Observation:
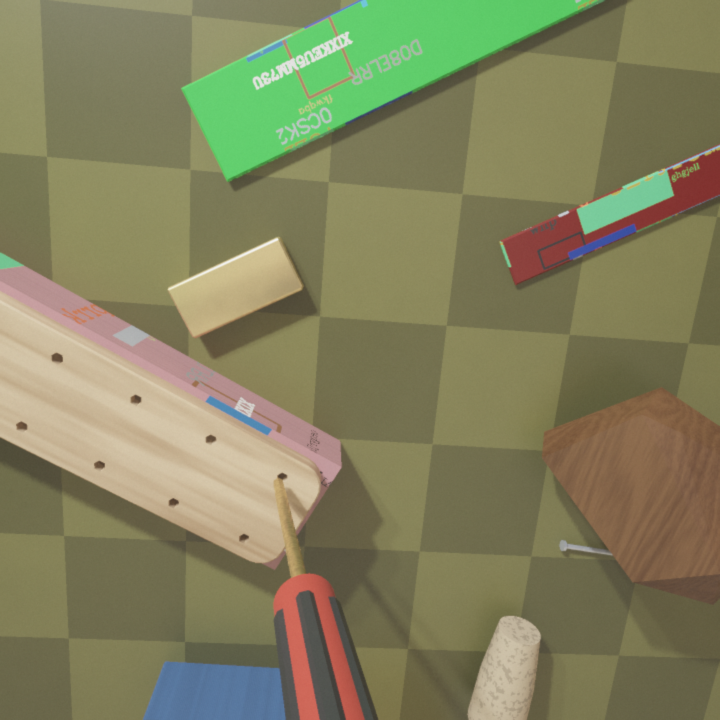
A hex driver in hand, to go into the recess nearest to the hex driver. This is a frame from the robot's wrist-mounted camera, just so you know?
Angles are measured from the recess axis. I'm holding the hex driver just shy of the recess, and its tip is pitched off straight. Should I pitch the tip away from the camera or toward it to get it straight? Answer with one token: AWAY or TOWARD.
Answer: TOWARD
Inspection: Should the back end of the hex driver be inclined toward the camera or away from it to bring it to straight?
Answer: The back end should be inclined 6° away from the camera.
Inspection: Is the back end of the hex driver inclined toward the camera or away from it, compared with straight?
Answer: The back end is inclined 6° toward the camera.
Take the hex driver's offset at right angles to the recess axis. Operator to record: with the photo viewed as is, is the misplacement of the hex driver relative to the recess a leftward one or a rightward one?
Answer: Leftward
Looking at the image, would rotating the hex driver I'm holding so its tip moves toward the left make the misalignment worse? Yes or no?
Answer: Yes
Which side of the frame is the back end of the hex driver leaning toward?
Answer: Right
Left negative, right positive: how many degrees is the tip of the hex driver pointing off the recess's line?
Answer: -9°
